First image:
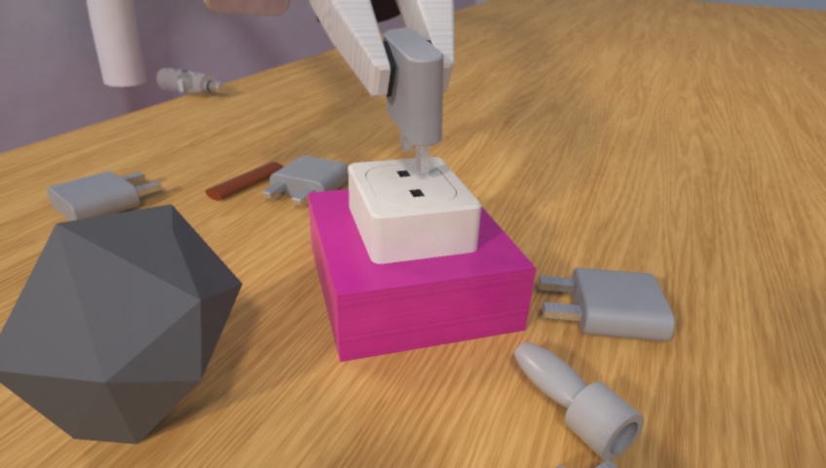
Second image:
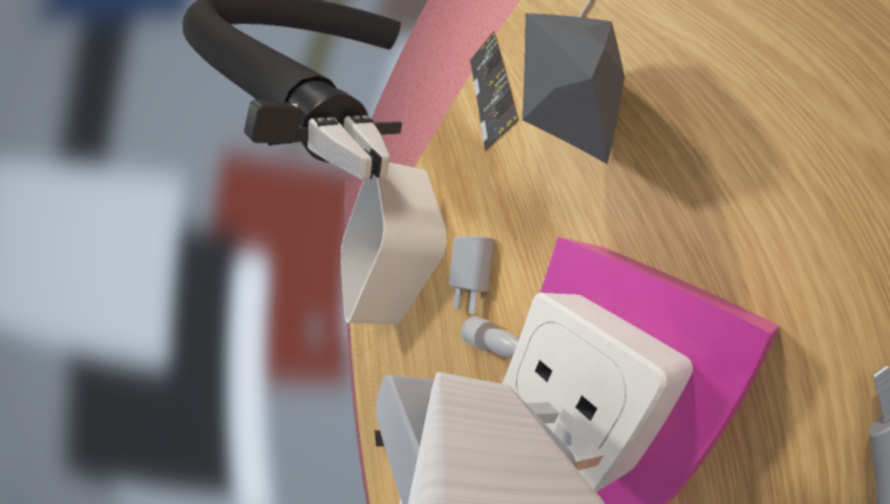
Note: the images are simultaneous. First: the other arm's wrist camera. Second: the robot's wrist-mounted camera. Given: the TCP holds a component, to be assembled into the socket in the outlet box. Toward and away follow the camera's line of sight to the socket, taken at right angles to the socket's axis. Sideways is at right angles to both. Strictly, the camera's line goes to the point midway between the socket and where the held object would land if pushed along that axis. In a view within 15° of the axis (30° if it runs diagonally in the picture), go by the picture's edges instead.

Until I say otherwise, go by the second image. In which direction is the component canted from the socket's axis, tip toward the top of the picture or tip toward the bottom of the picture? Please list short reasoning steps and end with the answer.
Tip at (572, 432)
50 mm back along its center line: (414, 439)
If it were straight, that would be at (419, 472)
The difference has a component of 33.3 px toward the top of the picture
At about 4.28 px/mm, that's 33.3 / 4.28 = 7.8 mm
Its back end leans asin(7.8 / 50) = 9° that way, so its tip points toward the bottom of the picture
=> down

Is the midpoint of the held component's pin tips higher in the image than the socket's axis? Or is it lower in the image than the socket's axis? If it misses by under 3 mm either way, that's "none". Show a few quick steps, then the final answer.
Tip at (572, 432), socket at (563, 388)
Gap along the axis ≈ 5.7 mm
Pushed straight in, it lands at (584, 427)
Its miss has a component of 43.4 px toward the bottom of the picture
Scale that way ≈ 3.01 px/mm
Offset = 43.4 / 3.01 = 14.4 mm
=> lower

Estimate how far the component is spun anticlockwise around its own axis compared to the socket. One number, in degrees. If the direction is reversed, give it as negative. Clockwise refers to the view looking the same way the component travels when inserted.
4

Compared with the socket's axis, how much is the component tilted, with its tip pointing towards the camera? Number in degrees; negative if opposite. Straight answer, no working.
1

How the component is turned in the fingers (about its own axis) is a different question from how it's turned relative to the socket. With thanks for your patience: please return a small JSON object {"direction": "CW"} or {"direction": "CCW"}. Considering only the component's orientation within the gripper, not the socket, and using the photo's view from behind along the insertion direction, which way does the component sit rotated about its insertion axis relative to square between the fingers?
{"direction": "CCW"}

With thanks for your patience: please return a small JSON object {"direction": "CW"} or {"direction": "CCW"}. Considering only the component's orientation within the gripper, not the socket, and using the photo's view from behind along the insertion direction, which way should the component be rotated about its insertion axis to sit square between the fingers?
{"direction": "CW"}

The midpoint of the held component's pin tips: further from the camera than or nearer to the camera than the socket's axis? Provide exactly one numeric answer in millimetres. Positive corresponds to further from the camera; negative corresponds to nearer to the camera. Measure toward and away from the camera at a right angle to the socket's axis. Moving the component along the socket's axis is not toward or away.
-4.5

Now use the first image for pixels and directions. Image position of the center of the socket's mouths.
(409, 183)

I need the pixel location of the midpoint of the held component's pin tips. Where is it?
(414, 159)

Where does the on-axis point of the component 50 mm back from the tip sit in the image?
(412, 54)

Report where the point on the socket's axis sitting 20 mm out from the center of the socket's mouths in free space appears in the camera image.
(411, 140)

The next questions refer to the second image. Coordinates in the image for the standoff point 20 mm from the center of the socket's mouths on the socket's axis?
(518, 398)

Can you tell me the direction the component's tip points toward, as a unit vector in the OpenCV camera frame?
[0.90, 0.23, 0.37]

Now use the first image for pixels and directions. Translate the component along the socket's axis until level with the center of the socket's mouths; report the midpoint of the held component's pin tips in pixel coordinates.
(413, 170)

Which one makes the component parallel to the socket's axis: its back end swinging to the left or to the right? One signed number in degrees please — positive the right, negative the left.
3

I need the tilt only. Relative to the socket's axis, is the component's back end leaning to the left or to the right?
left
